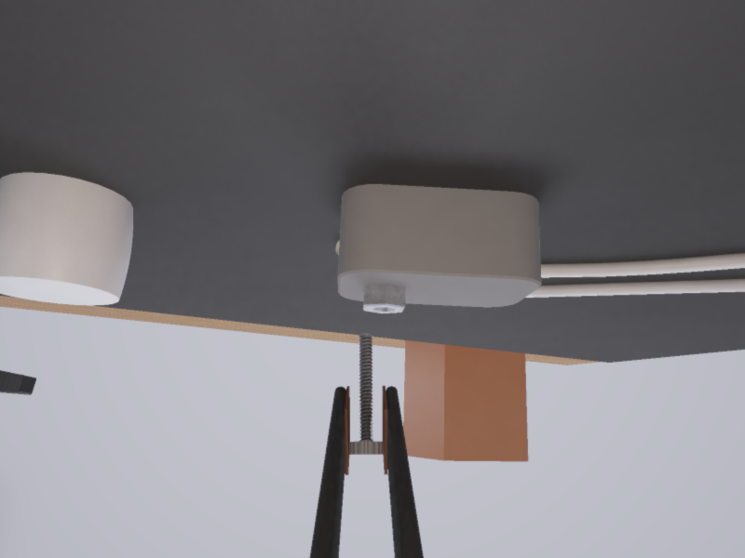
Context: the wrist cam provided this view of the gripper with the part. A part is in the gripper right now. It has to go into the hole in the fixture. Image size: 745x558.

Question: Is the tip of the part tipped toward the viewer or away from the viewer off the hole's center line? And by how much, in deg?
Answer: away, 4 deg

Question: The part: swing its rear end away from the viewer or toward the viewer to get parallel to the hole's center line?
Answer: away

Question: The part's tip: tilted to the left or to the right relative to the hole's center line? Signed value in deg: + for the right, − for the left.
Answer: -3

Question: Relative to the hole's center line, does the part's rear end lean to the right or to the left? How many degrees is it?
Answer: right, 3 deg

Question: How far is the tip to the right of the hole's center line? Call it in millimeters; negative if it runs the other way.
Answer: -5

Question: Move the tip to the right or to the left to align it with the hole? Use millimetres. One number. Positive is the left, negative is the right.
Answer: -5

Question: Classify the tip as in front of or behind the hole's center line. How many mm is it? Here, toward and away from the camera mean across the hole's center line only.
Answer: 0 mm

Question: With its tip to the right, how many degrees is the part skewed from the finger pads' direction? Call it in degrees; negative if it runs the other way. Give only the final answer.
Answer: 0

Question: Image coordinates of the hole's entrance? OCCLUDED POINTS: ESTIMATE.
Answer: [383, 309]

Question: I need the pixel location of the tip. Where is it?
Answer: [365, 334]

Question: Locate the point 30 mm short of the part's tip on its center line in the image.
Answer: [366, 444]

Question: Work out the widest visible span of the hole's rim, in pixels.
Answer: 16 px

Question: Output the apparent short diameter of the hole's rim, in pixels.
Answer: 3 px

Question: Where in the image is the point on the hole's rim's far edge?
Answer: [383, 311]

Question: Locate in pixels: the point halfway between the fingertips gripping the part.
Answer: [366, 415]

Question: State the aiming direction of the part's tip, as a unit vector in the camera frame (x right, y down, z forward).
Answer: [-0.01, -0.95, 0.31]

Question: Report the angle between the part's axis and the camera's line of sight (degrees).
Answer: 77 deg

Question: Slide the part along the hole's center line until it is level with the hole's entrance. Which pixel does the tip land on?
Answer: [366, 308]

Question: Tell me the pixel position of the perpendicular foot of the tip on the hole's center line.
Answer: [382, 335]

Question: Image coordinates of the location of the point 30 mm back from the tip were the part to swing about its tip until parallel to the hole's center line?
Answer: [361, 444]
